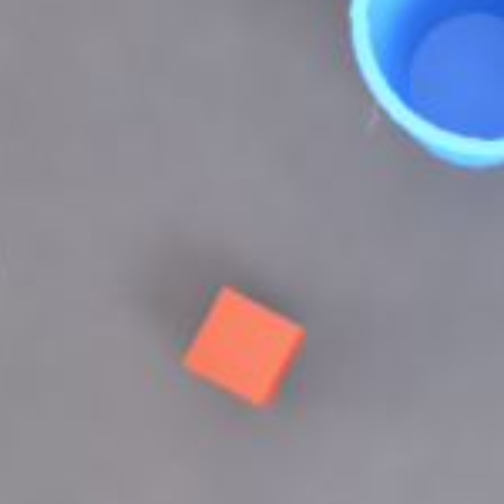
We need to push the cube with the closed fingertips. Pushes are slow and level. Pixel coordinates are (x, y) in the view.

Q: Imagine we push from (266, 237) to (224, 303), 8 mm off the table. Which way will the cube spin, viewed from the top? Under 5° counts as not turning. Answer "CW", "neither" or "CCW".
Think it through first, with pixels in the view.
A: In the view, it goes mostly down.
The center of mass is at (246, 347).
The push's line passes left of the center of mass.
Pushing down, left of the center of mass, turns it counterclockwise.
Answer: CCW
